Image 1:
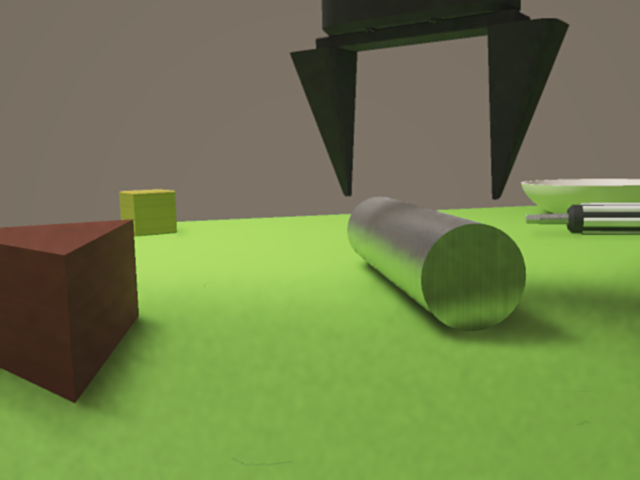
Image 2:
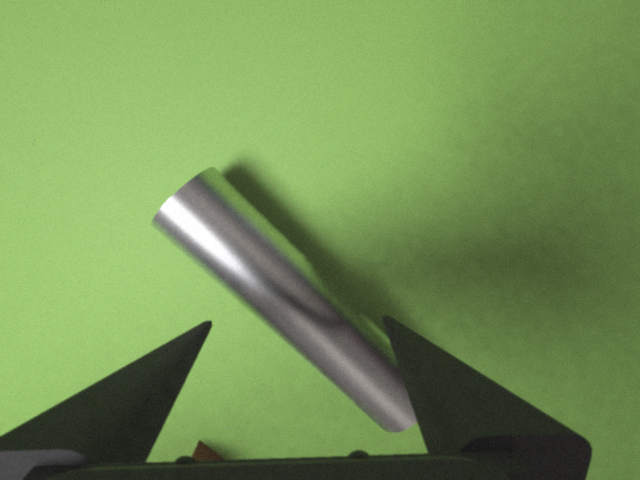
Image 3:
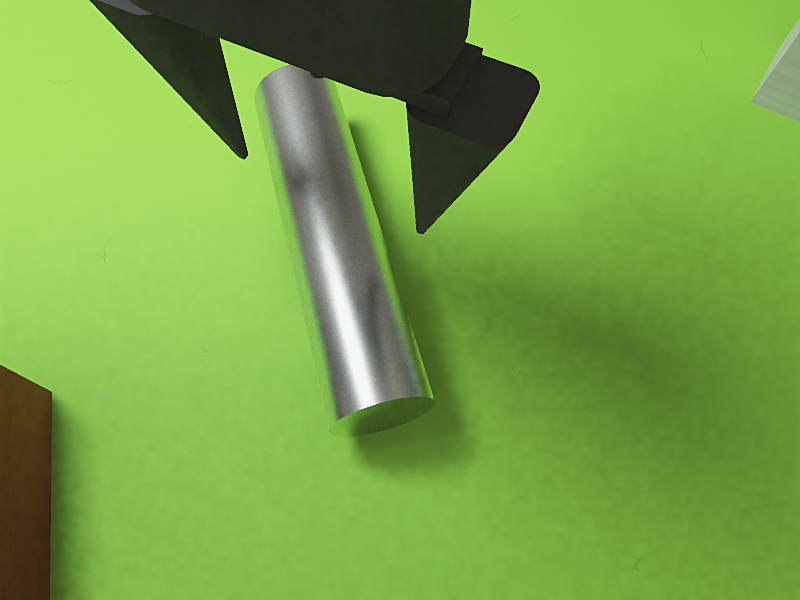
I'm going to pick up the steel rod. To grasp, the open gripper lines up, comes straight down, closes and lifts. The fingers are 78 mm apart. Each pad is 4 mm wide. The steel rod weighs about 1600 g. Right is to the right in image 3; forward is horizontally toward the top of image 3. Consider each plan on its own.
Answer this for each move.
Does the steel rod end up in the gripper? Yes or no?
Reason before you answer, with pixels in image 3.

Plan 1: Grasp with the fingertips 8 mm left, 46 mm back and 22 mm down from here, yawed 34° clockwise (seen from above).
Open fingertips: (269, 246) and (354, 404)
Their height above the table: 23 mm
Way in: a finger hits the steel rod at (357, 394).
Answer: No

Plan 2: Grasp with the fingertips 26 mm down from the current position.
Open fingertips: (261, 194) and (417, 262)
Their height above the table: 18 mm
Way in: clear.
The fingers overlap it by 22 mm from their tips.
They meet a corner or a slope.
That's too steep for friction to hold.
Answer: No
